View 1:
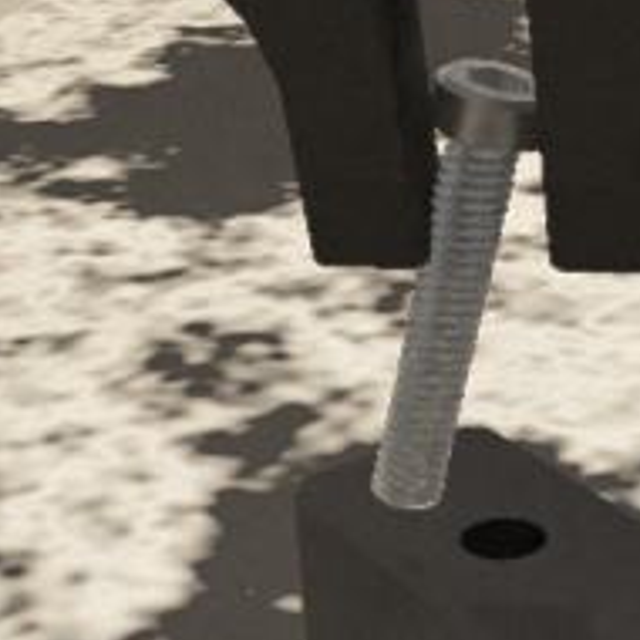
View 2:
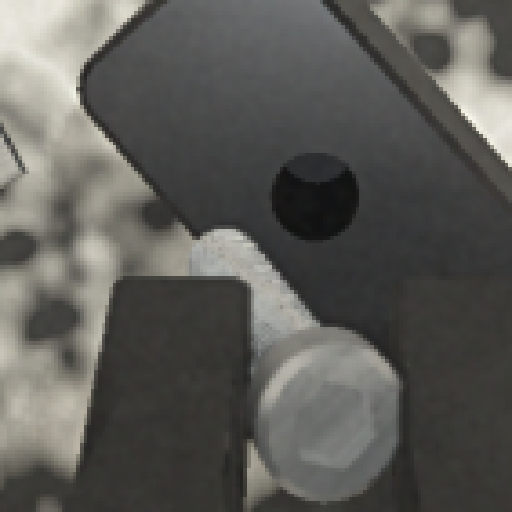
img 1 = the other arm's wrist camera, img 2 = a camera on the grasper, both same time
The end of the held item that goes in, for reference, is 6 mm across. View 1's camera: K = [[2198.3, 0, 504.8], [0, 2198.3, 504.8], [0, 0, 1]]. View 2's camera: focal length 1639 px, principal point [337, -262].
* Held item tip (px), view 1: [405, 493]
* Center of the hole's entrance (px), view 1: [503, 538]
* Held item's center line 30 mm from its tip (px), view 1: [480, 158]
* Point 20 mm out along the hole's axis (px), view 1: [495, 322]
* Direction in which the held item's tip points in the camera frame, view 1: [-0.21, 0.85, 0.49]
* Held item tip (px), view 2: [221, 264]
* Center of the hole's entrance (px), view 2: [315, 196]
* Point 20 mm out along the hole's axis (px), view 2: [313, 259]
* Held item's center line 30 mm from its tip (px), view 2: [309, 389]
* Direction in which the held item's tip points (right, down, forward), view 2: [-0.25, 0.05, 0.97]
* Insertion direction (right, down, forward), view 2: [-0.01, 0.05, 1.00]
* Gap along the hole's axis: 6 mm
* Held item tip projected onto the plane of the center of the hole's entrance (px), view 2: [226, 244]
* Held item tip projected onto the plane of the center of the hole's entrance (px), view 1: [409, 558]

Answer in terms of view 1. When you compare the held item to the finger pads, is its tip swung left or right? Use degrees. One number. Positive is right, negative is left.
-14

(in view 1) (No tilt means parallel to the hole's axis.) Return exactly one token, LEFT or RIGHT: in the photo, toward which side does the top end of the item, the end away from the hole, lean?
RIGHT

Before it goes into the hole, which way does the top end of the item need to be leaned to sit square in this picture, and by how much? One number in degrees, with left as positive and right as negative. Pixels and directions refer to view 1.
14°

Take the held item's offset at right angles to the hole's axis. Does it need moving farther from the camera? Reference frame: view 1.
Yes.

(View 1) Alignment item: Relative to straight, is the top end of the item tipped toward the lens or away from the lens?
The top end is tipped 3° toward the lens.

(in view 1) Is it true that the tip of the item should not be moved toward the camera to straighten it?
No

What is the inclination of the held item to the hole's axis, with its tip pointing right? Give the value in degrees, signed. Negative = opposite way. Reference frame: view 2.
-14

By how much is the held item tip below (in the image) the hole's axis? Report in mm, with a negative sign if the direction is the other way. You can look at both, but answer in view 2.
4
